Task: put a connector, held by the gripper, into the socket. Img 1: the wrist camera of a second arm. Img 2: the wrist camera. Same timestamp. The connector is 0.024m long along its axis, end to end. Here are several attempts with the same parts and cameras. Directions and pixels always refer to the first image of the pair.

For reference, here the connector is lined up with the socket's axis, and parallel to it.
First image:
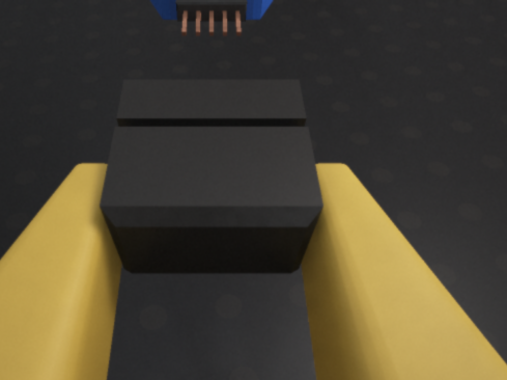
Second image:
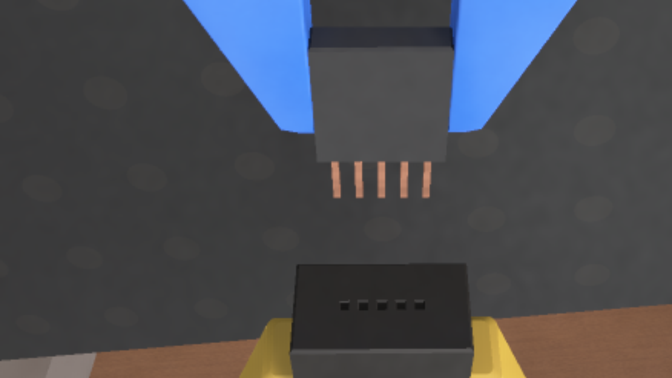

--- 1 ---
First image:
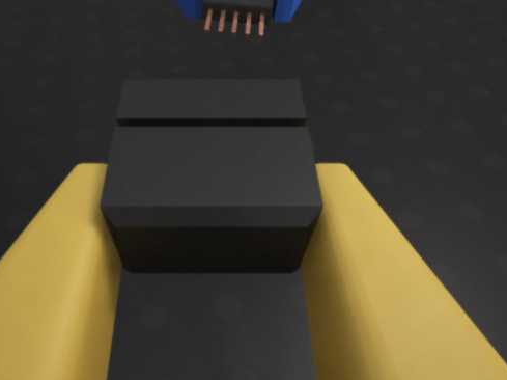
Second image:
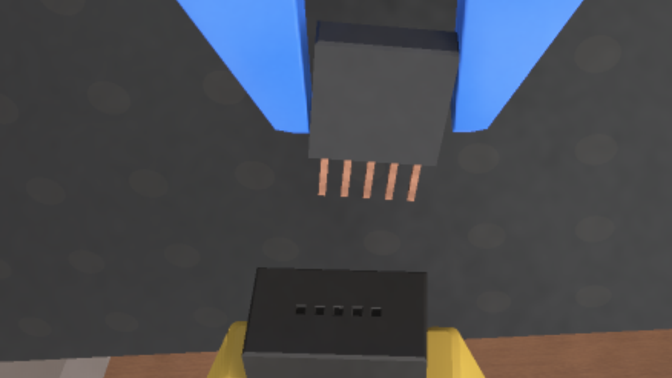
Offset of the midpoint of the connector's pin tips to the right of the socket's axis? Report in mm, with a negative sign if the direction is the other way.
4.1

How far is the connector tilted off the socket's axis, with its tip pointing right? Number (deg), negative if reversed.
-5.9

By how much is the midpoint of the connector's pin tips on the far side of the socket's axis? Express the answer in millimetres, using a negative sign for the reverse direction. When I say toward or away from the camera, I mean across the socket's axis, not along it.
0.5

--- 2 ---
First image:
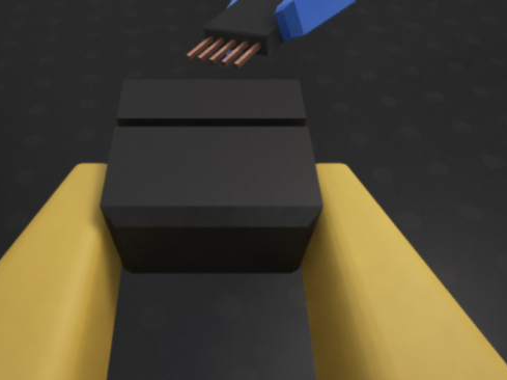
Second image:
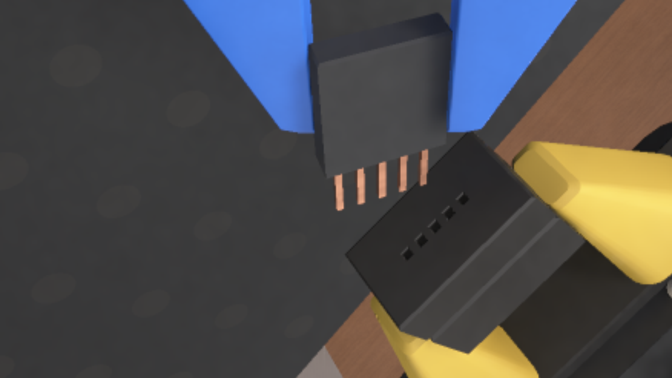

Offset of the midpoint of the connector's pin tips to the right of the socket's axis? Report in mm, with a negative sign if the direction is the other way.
0.0

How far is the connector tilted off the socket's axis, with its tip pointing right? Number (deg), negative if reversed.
-34.2

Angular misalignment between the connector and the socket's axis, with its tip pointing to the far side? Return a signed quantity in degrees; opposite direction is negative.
-0.2

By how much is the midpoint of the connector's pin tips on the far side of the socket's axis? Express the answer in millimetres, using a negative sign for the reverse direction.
-0.1

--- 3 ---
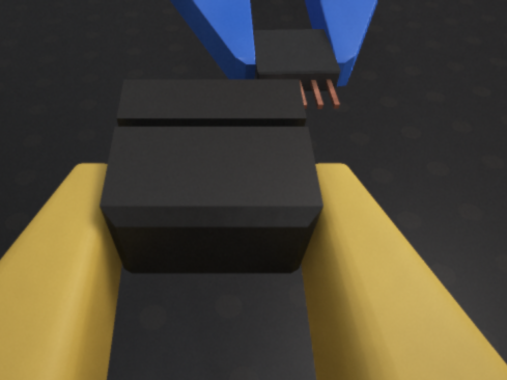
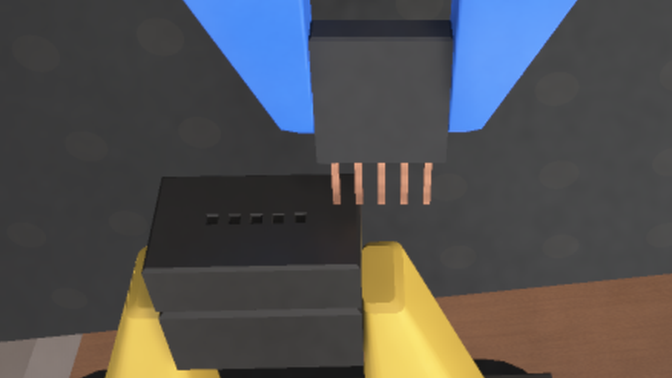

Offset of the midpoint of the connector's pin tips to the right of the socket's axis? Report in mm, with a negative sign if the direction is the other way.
14.3

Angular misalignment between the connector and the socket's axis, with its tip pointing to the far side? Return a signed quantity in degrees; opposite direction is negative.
-5.8

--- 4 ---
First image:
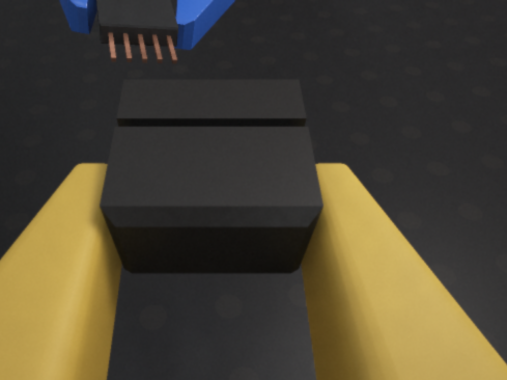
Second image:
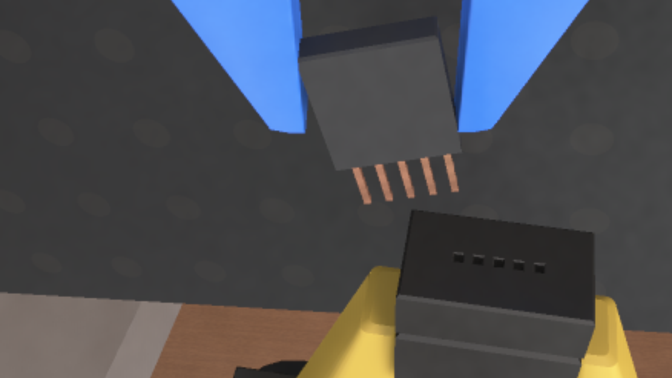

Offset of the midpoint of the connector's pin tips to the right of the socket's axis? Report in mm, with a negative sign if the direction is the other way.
-11.3

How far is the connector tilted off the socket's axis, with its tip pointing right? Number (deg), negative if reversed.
11.9
